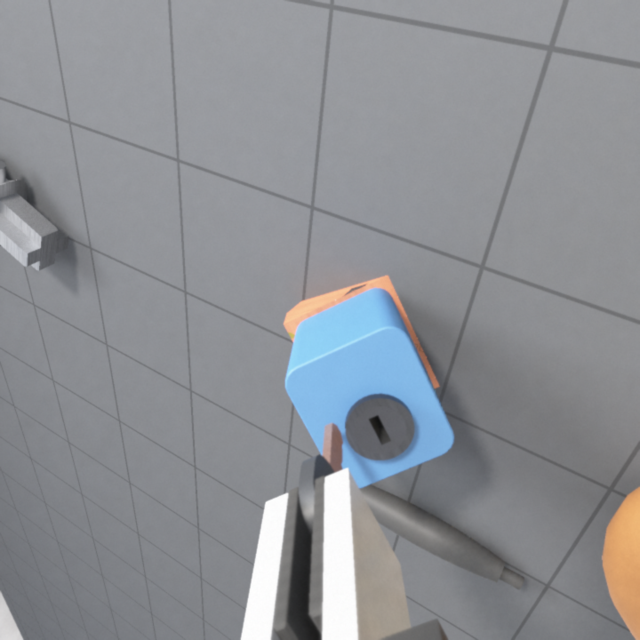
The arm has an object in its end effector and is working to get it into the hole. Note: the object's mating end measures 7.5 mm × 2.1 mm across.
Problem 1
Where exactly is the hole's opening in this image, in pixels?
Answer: x=379, y=430
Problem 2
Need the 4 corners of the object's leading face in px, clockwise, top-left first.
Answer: x=329, y=428, x=337, y=425, x=341, y=432, x=333, y=435
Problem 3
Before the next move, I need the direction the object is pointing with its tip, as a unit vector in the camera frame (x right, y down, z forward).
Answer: [0.05, -0.29, 0.95]
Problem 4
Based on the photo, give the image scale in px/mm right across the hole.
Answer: 3.9
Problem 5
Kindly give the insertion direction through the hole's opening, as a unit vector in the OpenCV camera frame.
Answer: [0.03, -0.28, 0.96]
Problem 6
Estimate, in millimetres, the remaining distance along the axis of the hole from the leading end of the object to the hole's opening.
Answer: 2 mm
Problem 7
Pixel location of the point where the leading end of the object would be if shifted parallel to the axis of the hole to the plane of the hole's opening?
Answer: x=335, y=427
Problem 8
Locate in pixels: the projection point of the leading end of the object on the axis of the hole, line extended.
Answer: x=380, y=433
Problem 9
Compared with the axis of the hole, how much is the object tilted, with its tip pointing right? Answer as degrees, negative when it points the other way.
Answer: 1
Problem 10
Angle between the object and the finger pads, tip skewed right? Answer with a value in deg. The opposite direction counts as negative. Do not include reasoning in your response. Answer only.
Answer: 1
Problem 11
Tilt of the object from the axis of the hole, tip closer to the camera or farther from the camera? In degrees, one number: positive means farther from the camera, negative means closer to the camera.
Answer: 0
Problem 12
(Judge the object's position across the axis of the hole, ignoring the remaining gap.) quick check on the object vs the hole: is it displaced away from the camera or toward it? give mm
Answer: toward the camera, 2 mm
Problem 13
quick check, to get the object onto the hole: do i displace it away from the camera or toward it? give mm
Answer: away from the camera, 2 mm
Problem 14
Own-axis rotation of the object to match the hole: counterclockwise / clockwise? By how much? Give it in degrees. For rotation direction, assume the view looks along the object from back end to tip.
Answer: 0°
